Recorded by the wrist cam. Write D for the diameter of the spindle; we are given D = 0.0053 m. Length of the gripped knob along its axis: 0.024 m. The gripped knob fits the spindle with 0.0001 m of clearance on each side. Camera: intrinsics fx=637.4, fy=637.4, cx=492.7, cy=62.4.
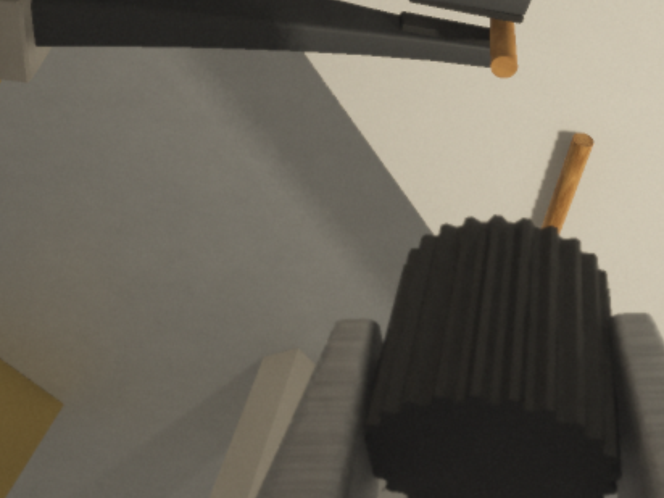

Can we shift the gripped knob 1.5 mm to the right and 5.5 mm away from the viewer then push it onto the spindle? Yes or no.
No. That move goes the wrong way. Swing the gripped knob's rear end 6° to the right and 2° away from the viewer, pivoting on its leading end. Move the gripped knob 1.5 mm to the right and 5.5 mm toward the viewer. Then push it straight on.

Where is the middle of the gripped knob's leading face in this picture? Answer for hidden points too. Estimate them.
[504, 287]

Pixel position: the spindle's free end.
[504, 67]

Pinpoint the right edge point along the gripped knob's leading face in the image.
[601, 292]

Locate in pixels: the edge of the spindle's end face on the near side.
[503, 56]

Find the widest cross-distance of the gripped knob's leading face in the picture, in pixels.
191

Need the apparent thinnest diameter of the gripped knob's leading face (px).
121

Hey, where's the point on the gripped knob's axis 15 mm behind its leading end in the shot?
[494, 390]

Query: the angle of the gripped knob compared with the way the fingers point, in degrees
7

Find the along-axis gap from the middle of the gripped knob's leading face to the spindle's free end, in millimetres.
45.4

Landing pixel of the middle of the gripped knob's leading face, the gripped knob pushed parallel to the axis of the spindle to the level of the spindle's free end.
[497, 90]
